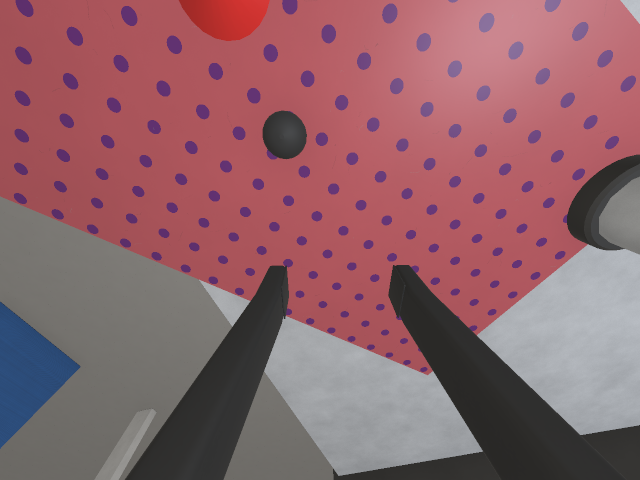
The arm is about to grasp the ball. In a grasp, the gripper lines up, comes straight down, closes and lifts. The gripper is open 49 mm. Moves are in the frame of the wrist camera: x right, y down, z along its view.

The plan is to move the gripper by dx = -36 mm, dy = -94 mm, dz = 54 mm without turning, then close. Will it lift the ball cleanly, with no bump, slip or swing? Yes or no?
No

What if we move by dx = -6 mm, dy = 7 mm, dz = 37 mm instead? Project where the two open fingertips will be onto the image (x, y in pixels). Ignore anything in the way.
(286, 281) and (362, 280)

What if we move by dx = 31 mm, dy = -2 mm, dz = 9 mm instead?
(351, 275) and (446, 274)
